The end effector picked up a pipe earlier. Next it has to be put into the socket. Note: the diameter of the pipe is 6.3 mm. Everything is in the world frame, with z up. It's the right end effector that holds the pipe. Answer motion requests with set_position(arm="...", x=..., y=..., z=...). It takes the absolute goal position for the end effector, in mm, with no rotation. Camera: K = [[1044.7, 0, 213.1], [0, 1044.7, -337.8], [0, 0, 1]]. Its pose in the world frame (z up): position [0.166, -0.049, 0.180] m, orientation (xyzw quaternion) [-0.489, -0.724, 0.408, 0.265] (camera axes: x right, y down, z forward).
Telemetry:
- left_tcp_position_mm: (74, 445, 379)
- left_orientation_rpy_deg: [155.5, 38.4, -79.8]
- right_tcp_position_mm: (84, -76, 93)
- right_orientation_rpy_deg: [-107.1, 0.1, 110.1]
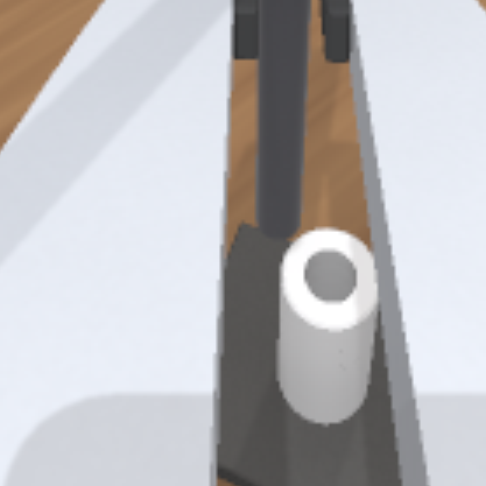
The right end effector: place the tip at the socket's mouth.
set_position(arm="right", x=85, y=-68, z=85)
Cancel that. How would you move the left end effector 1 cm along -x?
set_position(arm="left", x=64, y=445, z=379)
